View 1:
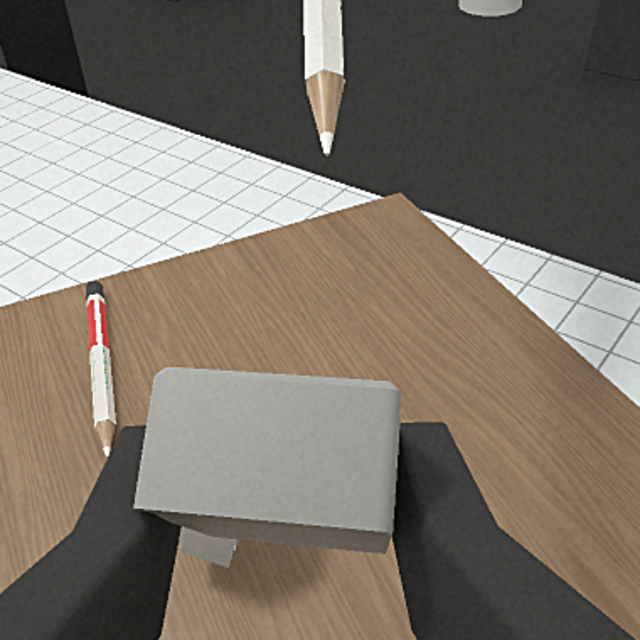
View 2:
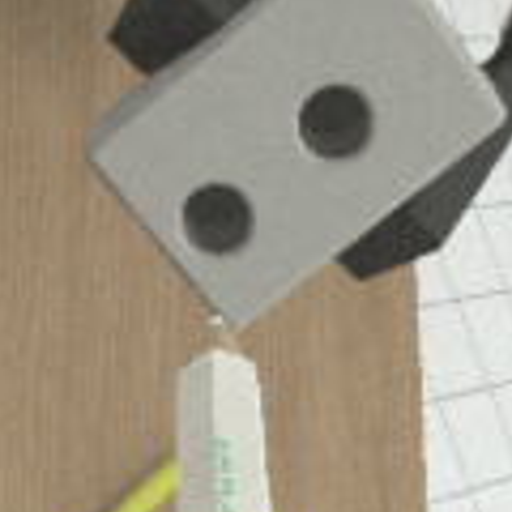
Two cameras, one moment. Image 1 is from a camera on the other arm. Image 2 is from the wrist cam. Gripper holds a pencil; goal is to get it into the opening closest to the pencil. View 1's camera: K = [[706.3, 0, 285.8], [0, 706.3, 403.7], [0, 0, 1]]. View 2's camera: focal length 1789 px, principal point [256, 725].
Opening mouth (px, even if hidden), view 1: [291, 434]
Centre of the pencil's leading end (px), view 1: [327, 154]
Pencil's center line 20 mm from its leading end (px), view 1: [325, 82]
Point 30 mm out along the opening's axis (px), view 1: [304, 303]
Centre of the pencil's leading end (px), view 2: [216, 319]
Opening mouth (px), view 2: [215, 221]
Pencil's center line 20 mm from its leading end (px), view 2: [218, 390]
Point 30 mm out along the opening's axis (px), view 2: [209, 274]
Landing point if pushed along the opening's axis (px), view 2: [226, 195]
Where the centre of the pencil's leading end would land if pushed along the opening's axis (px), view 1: [298, 431]

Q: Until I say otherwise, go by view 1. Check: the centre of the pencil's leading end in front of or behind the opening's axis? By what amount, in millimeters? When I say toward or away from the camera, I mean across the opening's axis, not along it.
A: 4 mm in front

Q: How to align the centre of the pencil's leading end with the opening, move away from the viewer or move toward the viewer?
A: Away

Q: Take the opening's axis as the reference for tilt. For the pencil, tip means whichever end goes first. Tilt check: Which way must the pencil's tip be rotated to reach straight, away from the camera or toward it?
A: The tip must be rotated 3° away from the camera.

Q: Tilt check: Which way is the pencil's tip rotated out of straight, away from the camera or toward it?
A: The tip is rotated 3° toward the camera.

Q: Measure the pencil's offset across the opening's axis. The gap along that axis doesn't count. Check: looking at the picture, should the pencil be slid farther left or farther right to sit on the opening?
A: Farther left

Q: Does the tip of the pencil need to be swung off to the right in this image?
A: No.

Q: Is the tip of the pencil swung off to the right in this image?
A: Yes.
